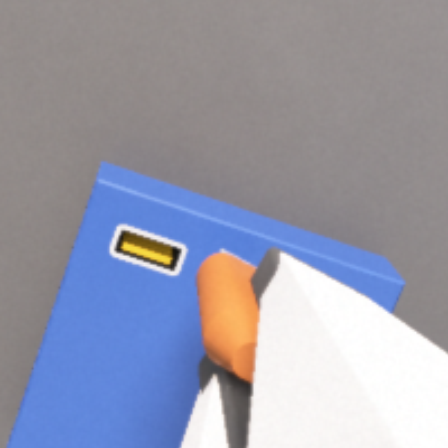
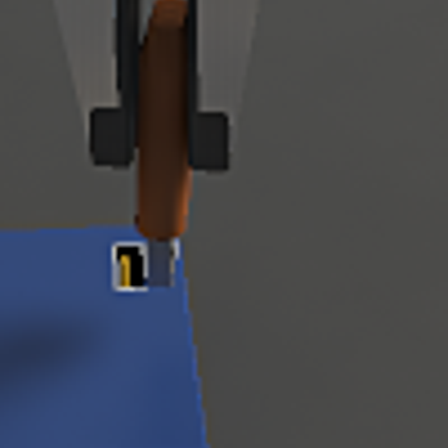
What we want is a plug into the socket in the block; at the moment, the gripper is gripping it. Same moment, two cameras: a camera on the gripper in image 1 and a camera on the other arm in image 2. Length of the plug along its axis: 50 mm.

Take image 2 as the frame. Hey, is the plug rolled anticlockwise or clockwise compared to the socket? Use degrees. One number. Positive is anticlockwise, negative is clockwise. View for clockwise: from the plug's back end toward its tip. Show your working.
Across its tip, its midline runs from (148, 265) to (174, 268)
Matched to the socket, that would run from (148, 267) to (174, 266)
So it's rolled about 10° clockwise
Answer: -10
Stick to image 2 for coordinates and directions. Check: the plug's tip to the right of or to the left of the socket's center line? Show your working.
Tip at (161, 266), socket at (130, 266)
Gap along the axis ≈ 12.8 mm
Pushed straight in, it lands at (162, 322)
Its miss has a component of 30.4 px to the right
Scale that way ≈ 5.42 px/mm
Offset = 30.4 / 5.42 = 5.6 mm
Answer: Right
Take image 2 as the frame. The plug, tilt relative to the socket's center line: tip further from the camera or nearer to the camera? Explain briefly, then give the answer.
If it were straight, the plug would be seen about 51° from end-on
It's seen about 53° from end-on
Its back end leans 53 - 51 = 2° further from the camera, so its tip points nearer to the camera
Answer: Nearer
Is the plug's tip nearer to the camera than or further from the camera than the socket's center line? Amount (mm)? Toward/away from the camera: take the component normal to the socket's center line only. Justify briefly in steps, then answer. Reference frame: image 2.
Image 2: tip at (161, 266), socket at (130, 266)
Image 1: tip at (244, 274), socket at (148, 250)
Let g be the gap along the axis, d the offset away from image 2's camera, and s the offset to the right in image 2
s ≈ 5.6 mm
In image 2 it looks -0.2 mm out along the axis: 0.78 g + 0.62 d - 0.01 s = -0.2
In image 1 it looks 17.2 mm across the axis (right is positive): -0.94 d + 0.35 s = 17.2
Solving: g = 12.7 mm, d = -16.2 mm
Answer: Nearer, 16.2 mm
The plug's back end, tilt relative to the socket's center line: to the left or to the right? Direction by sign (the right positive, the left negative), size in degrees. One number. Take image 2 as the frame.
2
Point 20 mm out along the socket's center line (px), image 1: (147, 282)
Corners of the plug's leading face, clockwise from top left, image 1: (221, 247), (279, 279), (266, 300), (208, 269)
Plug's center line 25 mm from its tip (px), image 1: (256, 315)
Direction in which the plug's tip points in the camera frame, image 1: [0.01, -0.25, 0.97]
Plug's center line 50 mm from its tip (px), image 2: (168, 15)
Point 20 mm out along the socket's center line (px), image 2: (127, 180)
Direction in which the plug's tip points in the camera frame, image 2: [0.03, 0.86, 0.50]
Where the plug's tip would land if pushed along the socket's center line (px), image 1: (238, 254)
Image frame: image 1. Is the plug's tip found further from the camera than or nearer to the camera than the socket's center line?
Further
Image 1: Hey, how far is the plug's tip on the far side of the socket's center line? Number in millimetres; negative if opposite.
3.2
